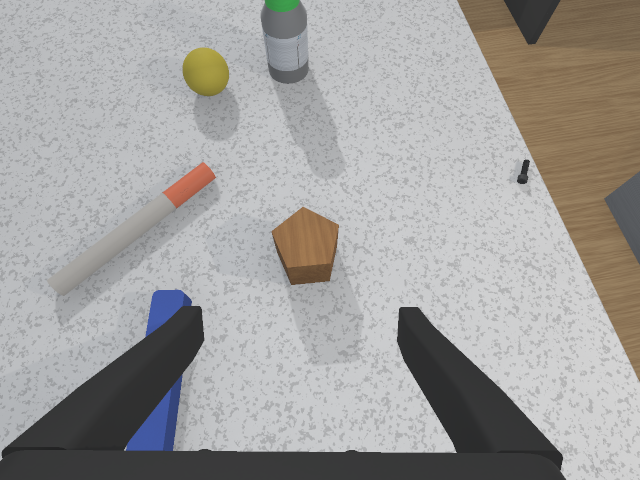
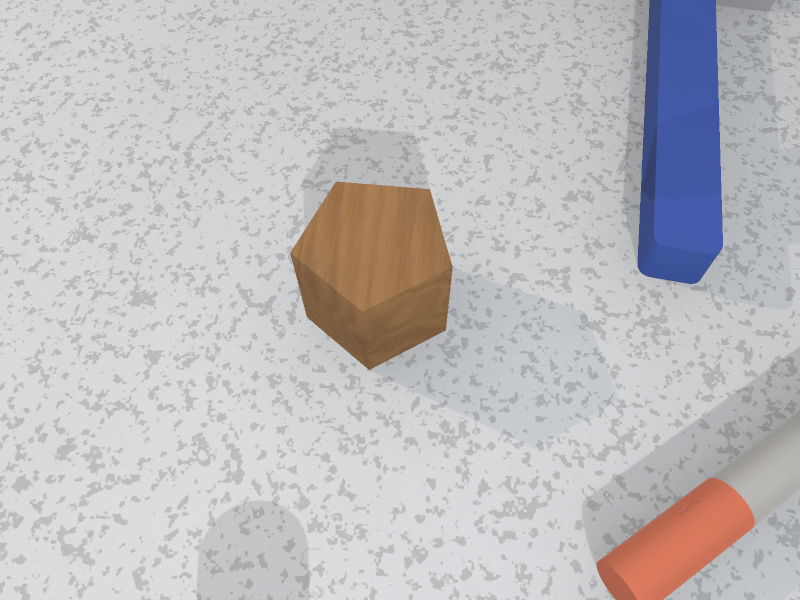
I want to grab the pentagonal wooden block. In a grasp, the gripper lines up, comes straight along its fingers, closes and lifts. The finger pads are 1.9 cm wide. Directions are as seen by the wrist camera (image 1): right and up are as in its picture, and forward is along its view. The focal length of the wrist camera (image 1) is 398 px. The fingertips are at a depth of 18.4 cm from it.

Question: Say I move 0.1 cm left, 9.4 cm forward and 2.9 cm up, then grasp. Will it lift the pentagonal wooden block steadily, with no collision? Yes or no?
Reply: Yes

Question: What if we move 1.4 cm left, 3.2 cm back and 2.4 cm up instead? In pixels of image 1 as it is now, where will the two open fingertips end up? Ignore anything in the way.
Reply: (140, 280) and (376, 281)

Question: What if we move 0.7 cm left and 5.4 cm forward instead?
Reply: (217, 305) and (367, 306)

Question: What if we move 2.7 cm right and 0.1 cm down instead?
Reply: (262, 326) and (457, 327)

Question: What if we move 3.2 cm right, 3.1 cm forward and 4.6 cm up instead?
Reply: (279, 226) and (446, 227)

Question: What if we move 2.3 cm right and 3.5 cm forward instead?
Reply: (264, 310) and (427, 311)

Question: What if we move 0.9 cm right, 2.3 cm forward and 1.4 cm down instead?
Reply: (233, 341) and (406, 342)

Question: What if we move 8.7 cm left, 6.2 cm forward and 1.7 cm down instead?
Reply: (91, 331) and (237, 331)
